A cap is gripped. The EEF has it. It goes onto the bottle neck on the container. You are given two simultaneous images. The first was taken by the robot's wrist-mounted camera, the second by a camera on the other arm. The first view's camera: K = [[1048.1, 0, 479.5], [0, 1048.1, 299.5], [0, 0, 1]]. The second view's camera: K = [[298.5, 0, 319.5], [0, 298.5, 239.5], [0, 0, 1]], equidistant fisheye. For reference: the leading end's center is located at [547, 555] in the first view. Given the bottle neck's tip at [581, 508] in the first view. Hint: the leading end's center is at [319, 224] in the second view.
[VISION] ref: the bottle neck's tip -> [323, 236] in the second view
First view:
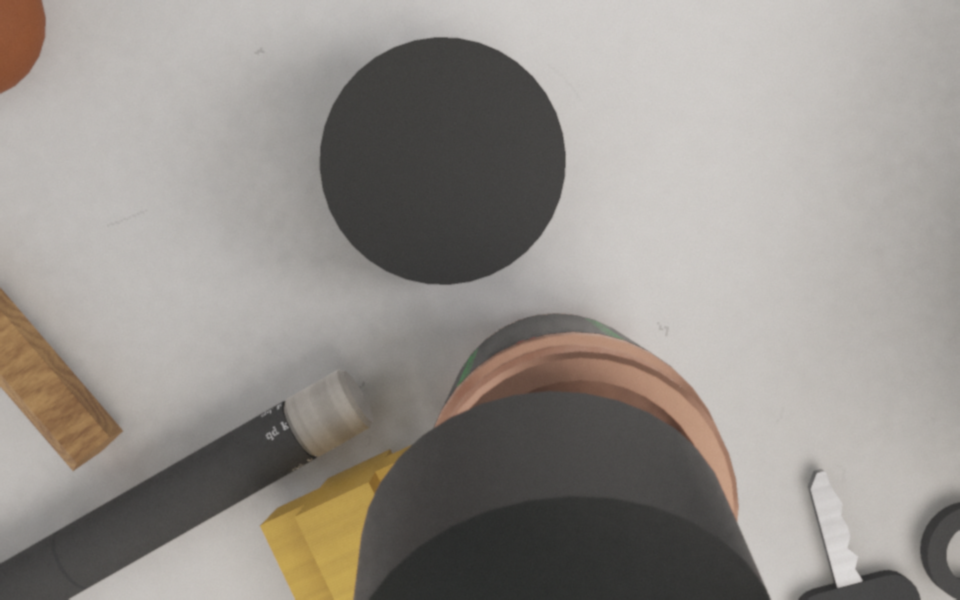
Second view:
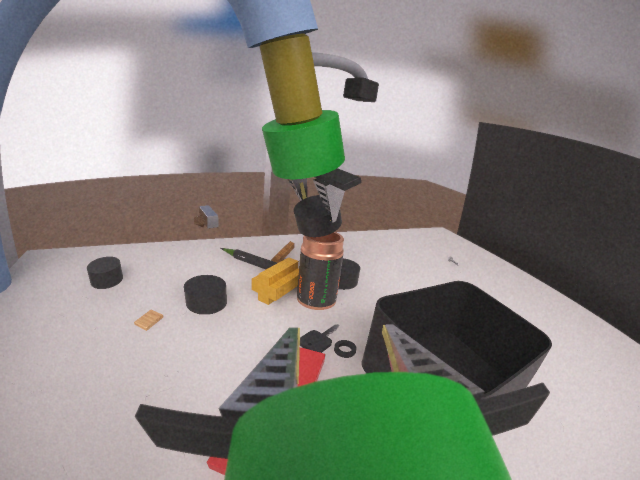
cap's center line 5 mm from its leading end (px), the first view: [550, 579]
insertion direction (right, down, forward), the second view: [-0.10, 0.93, 0.37]
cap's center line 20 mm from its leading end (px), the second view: [316, 208]
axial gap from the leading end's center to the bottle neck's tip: 12.5 mm

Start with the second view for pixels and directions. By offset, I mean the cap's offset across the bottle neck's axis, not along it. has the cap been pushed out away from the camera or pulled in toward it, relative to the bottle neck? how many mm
pushed out away from the camera, 2.3 mm

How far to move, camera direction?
2.3 mm toward the camera.

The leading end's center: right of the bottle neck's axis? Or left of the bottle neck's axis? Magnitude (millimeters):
left, 5.8 mm

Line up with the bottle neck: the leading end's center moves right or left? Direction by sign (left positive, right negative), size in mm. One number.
-5.8
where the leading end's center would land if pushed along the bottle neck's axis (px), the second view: [318, 234]
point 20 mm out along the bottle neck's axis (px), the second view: [325, 218]

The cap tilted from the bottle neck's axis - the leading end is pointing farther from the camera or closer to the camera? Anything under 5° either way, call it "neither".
farther
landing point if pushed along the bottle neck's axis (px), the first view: [544, 531]

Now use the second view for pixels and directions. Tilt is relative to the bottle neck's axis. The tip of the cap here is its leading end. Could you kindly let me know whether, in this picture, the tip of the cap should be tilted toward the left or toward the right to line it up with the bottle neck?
The tip should be tilted toward the left.

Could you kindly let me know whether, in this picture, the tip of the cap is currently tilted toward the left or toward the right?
The tip is tilted toward the right.
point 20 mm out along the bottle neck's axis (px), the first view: [592, 546]

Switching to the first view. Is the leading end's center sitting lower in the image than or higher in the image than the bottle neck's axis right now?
lower

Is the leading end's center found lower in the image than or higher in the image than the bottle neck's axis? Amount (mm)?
lower, 3.3 mm
